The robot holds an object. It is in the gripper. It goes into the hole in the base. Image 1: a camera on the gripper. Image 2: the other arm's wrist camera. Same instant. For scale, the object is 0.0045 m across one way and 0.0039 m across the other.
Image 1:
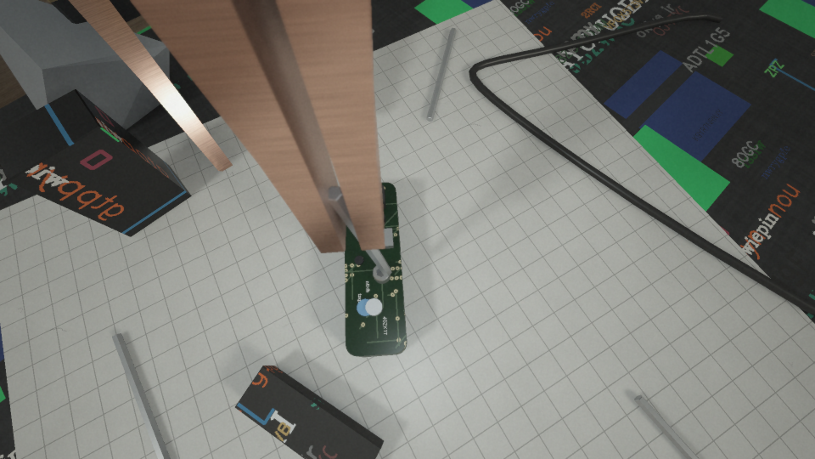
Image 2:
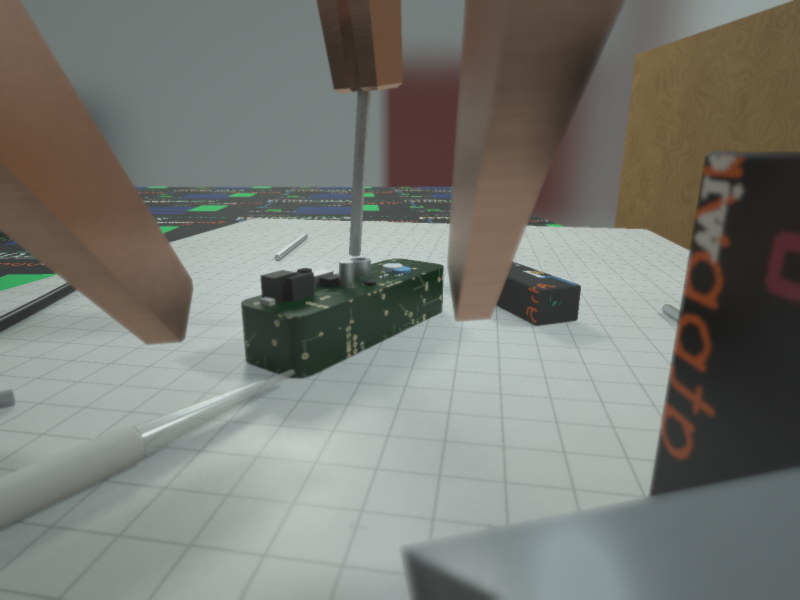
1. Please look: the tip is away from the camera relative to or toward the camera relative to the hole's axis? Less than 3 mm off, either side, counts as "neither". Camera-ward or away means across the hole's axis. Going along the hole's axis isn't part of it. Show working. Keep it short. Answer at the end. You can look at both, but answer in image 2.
Image 2: tip at (354, 255), hole at (360, 259)
Image 1: tip at (387, 271), hole at (381, 272)
Let g be the gap along the axis, d the offset away from image 2's camera, and s the offset to the right in image 2
s ≈ -2.1 mm
In image 2 it looks 1.4 mm out along the axis: 0.98 g + 0.2 d = 1.4
In image 1 it looks -0.8 mm out along the axis: 0.26 g - 0.89 d - 0.38 s = -0.8
Solving: g = 1.0 mm, d = 2.1 mm
Final answer: neither

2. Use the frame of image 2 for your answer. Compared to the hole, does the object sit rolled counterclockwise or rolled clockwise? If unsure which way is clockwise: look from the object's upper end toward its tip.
Counterclockwise

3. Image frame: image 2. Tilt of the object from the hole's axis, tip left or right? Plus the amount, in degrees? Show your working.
Tip at (354, 255)
50 mm back along its center line: (362, 116)
If it were straight, that would be at (352, 116)
The difference has a component of 10.6 px right
At about 2.86 px/mm, that's 10.6 / 2.86 = 3.7 mm
Its upper end leans asin(3.7 / 50) = 4° that way, so its tip points left
Final answer: 4° left

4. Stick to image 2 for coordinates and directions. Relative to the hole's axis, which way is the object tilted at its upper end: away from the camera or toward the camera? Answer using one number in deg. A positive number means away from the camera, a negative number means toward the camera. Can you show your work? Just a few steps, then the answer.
If it were straight, the object would be seen about 79° from end-on
It's seen about 76° from end-on
Its upper end leans 79 - 76 = 3° toward the camera, so its tip points away from the camera
Final answer: -3
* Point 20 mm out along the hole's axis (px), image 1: (376, 260)
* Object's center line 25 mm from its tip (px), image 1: (377, 257)
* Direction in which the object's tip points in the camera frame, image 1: [0.11, 0.35, 0.93]
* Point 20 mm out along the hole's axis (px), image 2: (359, 205)
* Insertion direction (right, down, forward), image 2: [-0.01, 0.96, 0.28]
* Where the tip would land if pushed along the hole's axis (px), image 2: (354, 258)
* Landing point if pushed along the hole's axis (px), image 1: (387, 272)

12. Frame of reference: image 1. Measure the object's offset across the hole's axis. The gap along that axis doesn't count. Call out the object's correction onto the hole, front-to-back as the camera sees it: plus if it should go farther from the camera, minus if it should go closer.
+1.1 mm

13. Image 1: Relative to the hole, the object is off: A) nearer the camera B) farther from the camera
A
